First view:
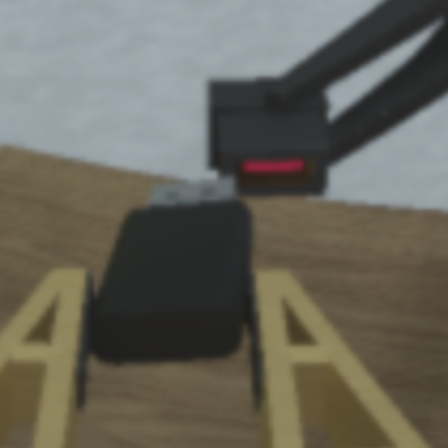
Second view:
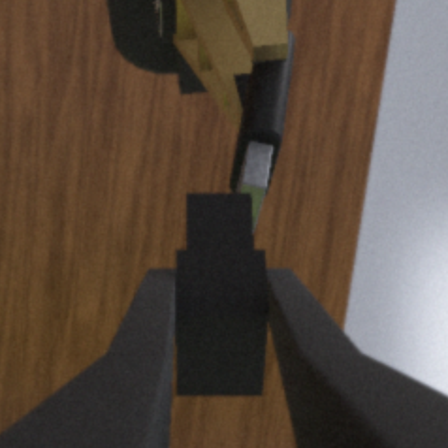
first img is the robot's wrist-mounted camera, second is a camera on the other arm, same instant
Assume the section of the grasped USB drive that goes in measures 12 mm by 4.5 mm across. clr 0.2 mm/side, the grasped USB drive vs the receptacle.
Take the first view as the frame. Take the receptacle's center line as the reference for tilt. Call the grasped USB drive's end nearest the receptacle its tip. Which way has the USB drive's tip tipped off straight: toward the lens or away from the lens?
Away from the lens, by 9°.

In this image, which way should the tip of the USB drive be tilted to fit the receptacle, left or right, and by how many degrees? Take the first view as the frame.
Left, 4 degrees

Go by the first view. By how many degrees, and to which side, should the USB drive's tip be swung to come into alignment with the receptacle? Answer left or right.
4 degrees, left

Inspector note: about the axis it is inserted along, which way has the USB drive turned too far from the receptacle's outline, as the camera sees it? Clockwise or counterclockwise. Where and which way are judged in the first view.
counterclockwise

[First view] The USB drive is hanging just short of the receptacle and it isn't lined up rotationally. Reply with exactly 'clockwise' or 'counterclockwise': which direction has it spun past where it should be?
counterclockwise

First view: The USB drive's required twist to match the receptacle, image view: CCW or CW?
CW

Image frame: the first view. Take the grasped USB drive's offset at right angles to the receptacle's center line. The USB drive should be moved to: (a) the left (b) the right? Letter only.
b

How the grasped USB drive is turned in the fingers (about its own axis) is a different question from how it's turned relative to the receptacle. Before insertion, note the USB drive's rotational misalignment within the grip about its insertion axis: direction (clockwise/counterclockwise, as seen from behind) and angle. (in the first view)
Counterclockwise, 9°

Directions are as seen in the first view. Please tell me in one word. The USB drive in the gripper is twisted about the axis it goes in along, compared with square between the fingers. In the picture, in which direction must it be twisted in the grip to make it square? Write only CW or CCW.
CW

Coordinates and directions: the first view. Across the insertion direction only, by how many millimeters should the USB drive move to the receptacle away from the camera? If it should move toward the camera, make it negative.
+7.1 mm

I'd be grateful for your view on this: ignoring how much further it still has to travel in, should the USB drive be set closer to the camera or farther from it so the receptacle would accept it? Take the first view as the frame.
farther

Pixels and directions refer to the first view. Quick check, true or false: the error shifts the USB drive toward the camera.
True
